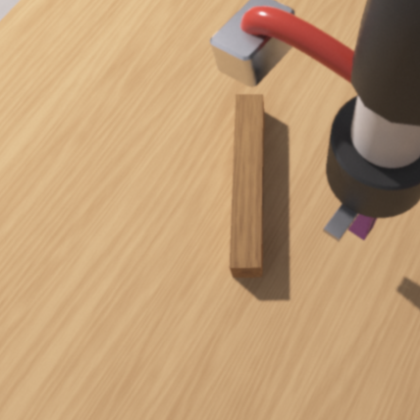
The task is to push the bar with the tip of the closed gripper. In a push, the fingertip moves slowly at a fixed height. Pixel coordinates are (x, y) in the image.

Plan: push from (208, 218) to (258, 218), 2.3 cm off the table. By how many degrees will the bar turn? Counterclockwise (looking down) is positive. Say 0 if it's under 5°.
21

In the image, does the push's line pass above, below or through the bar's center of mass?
Below it

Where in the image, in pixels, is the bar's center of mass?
(248, 182)
